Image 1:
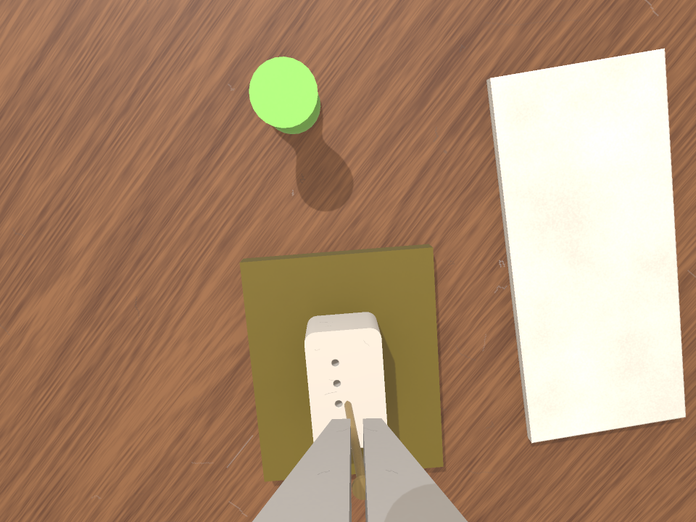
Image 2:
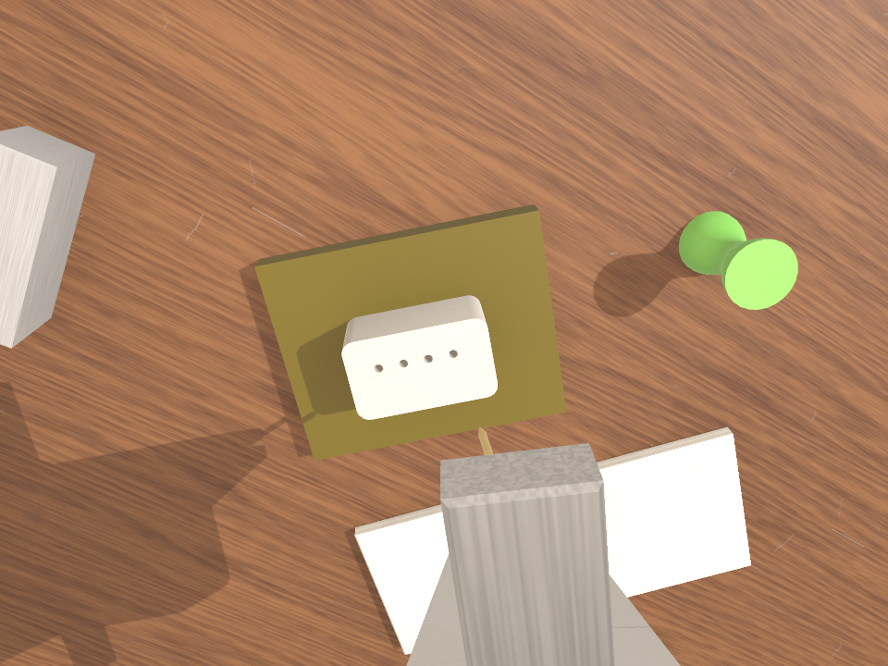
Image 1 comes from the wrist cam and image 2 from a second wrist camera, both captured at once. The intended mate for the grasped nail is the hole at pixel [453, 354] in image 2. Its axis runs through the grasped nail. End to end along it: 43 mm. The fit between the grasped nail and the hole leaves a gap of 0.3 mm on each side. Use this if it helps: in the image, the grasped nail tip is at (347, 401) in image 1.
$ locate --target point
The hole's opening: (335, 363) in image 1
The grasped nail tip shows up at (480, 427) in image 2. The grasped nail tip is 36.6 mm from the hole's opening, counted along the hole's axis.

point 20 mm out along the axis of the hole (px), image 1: (335, 388)

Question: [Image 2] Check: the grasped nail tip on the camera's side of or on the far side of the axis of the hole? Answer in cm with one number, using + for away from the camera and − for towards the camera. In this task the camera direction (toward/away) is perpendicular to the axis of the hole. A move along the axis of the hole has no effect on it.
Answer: 0.3
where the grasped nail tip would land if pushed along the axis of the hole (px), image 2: (466, 362)
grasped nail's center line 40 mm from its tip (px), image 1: (361, 479)
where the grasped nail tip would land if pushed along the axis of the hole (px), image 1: (344, 352)

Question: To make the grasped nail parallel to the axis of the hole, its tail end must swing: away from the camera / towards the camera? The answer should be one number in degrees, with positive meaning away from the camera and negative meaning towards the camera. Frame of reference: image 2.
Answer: -3
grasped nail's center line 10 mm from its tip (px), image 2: (487, 451)
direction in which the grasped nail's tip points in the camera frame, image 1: [-0.07, -0.11, 0.99]

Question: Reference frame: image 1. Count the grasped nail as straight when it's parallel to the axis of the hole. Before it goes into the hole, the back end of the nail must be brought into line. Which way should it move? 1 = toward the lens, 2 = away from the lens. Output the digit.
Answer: 2

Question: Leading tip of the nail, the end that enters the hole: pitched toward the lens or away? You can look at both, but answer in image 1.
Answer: Away
